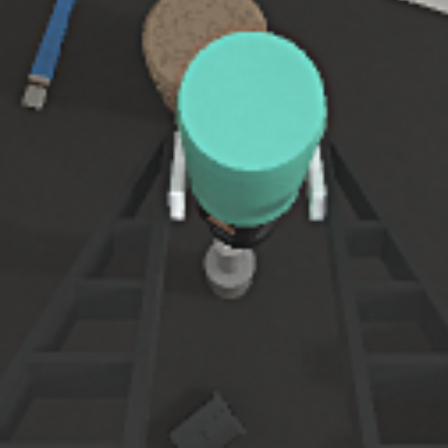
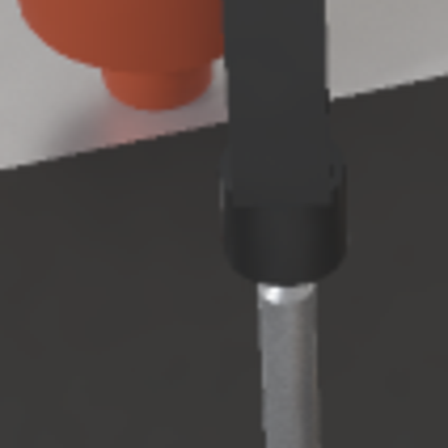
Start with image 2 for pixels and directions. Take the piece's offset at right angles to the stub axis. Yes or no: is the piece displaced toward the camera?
Yes
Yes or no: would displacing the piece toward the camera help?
No
